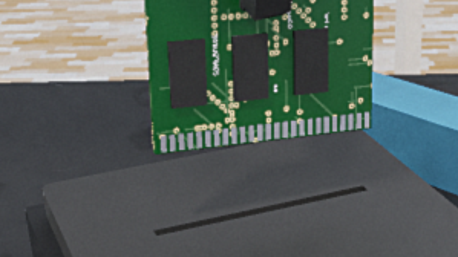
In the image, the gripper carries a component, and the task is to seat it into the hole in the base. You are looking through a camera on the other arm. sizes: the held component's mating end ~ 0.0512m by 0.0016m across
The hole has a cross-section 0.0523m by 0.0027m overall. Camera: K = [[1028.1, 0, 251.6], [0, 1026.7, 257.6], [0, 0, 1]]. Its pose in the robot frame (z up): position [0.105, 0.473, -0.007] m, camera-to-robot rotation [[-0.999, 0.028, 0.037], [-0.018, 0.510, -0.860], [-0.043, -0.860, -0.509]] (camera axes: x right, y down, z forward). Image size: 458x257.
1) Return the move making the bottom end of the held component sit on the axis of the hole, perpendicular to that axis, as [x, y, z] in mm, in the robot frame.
[1.1, 0.4, 0.0]

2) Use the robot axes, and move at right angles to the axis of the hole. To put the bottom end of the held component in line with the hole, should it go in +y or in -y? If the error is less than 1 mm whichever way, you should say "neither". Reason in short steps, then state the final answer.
Move right ≈ -1.1 mm, along [-1.00, -0.03, 0.00]
Move away from the camera ≈ -0.4 mm, along [0.03, -1.00, 0.00]
y: -1.1 × -0.03 + -0.4 × -1.0 = 0.4 mm
So: neither

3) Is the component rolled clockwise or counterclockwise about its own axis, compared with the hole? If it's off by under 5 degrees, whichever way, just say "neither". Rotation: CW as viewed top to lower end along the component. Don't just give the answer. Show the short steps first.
Across its lower end, its midline runs from [156, 153] to [367, 128]
Matched to the hole, that would run from [157, 154] to [366, 127]
So it's rolled about 1° clockwise
So: neither

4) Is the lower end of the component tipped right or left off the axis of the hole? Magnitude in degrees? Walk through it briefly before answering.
Lower end at [265, 140]
20 mm back along its center line: [263, 51]
If it were straight, that would be at [262, 54]
The difference has a component of 1.8 px right
At about 4.66 px/mm, that's 1.8 / 4.66 = 0.4 mm
Its top leans asin(0.4 / 20) = 1° that way, so its lower end points left
So: 1 degree left

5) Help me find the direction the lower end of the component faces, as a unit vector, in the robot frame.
[0.02, 0.14, -0.99]

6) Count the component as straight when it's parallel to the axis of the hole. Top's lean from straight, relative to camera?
8° away from the camera.

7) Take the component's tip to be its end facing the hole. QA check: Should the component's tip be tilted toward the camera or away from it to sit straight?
The tip should be tilted 8° away from the camera.

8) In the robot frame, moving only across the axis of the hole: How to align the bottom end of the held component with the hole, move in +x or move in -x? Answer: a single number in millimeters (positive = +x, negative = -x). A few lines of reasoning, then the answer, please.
Move right ≈ -1.1 mm, along [-1.00, -0.03, 0.00]
Move away from the camera ≈ -0.4 mm, along [0.03, -1.00, 0.00]
x: -1.1 × -1.0 + -0.4 × 0.03 = 1.1 mm
So: 1.1

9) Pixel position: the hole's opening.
[263, 209]

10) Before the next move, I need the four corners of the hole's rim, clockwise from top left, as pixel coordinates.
[153, 230], [362, 185], [367, 190], [156, 235]

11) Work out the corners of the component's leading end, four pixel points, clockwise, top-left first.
[156, 152], [366, 127], [369, 129], [157, 154]

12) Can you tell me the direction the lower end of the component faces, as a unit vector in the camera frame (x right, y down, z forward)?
[0.02, 0.92, 0.38]

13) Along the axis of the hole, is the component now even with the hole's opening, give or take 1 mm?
No

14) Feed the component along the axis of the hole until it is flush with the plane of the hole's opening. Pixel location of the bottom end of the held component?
[268, 208]

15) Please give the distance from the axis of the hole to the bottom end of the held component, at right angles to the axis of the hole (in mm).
1.2

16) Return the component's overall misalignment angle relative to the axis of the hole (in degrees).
8
